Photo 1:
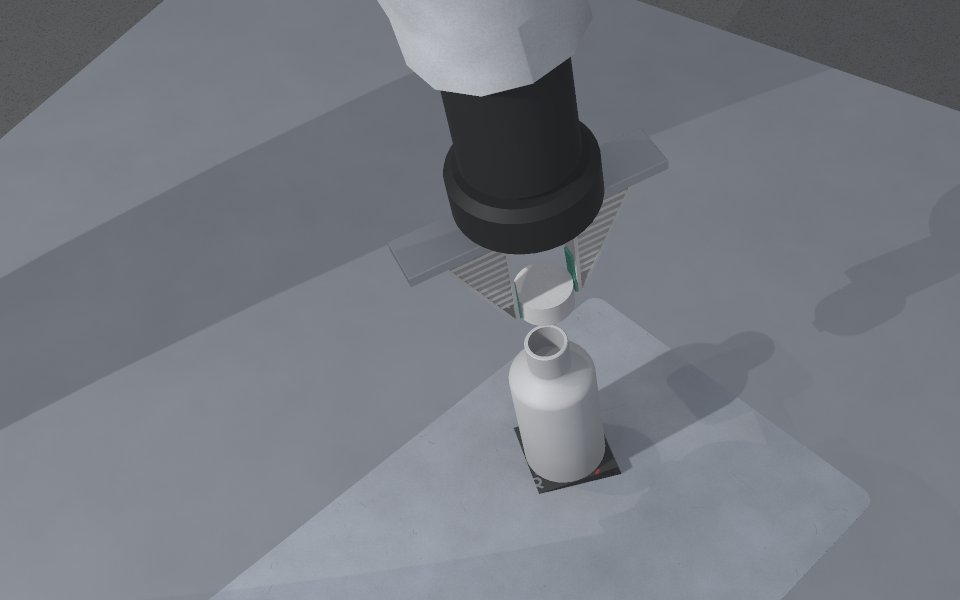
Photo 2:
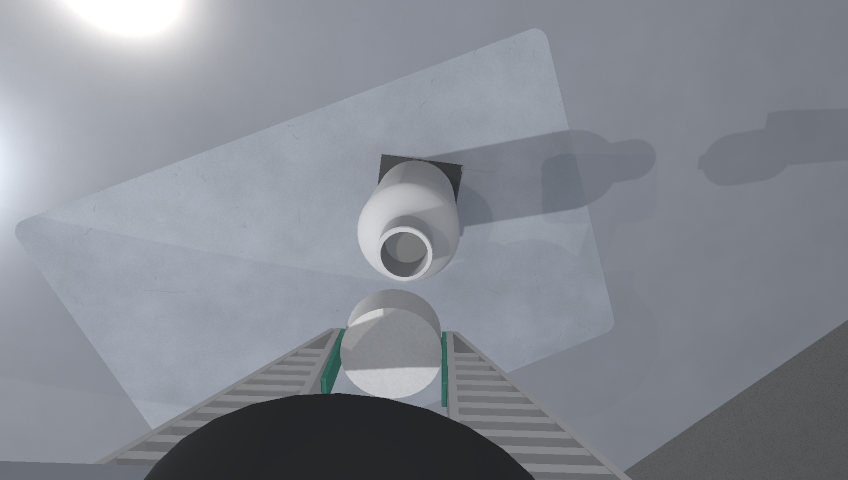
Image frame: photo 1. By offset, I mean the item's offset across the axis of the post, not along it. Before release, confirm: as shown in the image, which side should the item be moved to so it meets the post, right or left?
Left

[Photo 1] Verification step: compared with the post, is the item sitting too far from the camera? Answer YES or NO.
NO

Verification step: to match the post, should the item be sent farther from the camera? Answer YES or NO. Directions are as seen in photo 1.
YES

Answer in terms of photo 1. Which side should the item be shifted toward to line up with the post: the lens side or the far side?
the far side
